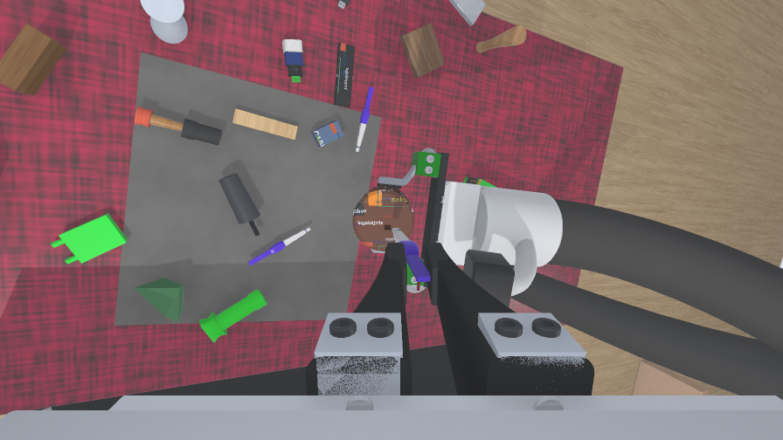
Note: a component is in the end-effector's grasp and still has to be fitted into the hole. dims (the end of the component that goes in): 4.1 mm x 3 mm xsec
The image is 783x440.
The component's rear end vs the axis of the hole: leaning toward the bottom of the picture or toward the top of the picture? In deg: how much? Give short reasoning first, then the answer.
Leading end at x=395, y=230
50 mm back along its center line: x=409, y=253
If it were straight, that would be at x=396, y=247
The difference has a component of 5.7 px toward the bottom of the picture
At about 1.89 px/mm, that's 5.7 / 1.89 = 3.0 mm
Its rear end leans asin(3.0 / 50) = 3° that way, so its leading end points toward the top of the picture
Answer: Down, 3°

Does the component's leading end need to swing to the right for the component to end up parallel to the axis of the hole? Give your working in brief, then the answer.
Leading end at x=395, y=230
50 mm back along its center line: x=409, y=253
If it were straight, that would be at x=396, y=247
The difference has a component of 12.2 px to the right
At about 1.94 px/mm, that's 12.2 / 1.94 = 6.3 mm
Its rear end leans asin(6.3 / 50) = 7° that way, so its leading end points to the left
Answer: Yes

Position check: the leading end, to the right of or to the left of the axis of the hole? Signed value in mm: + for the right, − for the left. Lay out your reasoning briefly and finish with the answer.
Leading end at x=395, y=230, hole at x=387, y=227
Gap along the axis ≈ 9.4 mm
Pushed straight in, it lands at x=395, y=227
Its miss has a component of 7.7 px to the right
Scale that way ≈ 1.48 px/mm
Offset = 7.7 / 1.48 = 5.2 mm
Answer: 5.2

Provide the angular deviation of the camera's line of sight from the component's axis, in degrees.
16°

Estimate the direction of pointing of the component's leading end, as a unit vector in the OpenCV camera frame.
[-0.13, -0.21, 0.97]

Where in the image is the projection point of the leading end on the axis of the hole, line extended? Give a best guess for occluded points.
x=387, y=229
